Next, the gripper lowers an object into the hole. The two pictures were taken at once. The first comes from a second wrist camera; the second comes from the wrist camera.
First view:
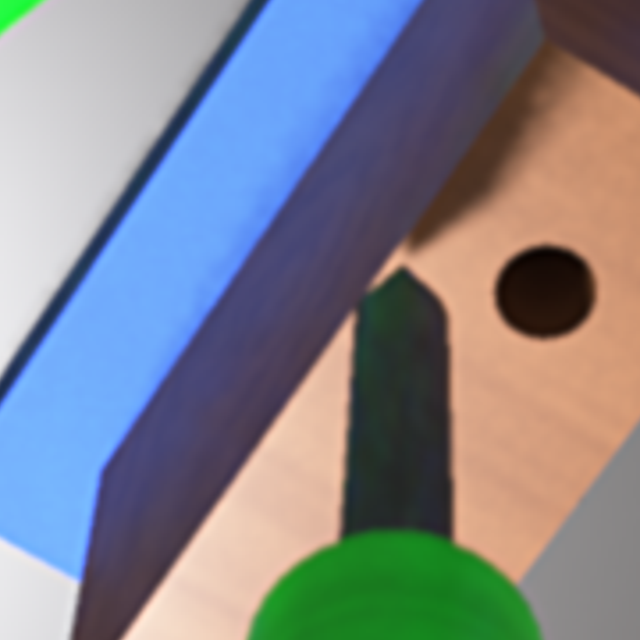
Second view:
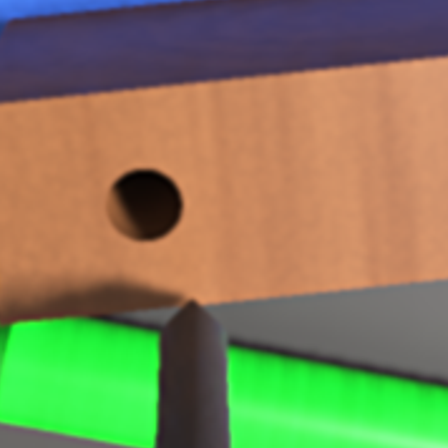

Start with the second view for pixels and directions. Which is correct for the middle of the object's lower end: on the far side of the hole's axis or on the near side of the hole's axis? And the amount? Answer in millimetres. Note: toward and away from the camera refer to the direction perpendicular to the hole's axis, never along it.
far side, 7.0 mm
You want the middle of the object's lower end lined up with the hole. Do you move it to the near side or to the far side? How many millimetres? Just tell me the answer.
near side, 7.0 mm
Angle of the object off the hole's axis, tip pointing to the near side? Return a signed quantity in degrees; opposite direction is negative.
2.8
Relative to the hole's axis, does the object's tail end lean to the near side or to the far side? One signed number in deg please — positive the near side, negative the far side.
-2.8
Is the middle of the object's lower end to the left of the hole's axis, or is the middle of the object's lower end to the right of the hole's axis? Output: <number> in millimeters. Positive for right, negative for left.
3.7
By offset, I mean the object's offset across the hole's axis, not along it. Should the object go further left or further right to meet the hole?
left
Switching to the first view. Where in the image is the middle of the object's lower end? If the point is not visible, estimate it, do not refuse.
(402, 271)
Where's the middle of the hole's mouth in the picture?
(545, 292)
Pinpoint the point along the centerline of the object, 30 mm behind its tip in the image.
(397, 536)
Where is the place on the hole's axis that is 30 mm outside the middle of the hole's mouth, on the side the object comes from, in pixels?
(604, 579)
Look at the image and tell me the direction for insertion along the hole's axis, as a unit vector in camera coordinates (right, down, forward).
[-0.04, -0.31, 0.95]
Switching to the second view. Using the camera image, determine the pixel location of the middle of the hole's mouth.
(144, 205)
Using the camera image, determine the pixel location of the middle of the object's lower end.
(192, 303)
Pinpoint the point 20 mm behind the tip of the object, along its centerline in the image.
(193, 427)
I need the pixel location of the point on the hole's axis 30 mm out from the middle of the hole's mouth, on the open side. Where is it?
(133, 360)
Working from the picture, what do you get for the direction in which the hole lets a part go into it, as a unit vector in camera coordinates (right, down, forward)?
[-0.04, -0.31, 0.95]
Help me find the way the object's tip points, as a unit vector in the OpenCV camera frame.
[-0.04, -0.35, 0.93]
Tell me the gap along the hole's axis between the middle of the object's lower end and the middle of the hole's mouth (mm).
1.2 mm
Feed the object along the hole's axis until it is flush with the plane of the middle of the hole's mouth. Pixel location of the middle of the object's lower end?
(192, 297)
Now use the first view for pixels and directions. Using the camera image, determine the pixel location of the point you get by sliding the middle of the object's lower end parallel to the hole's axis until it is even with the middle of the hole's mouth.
(402, 262)
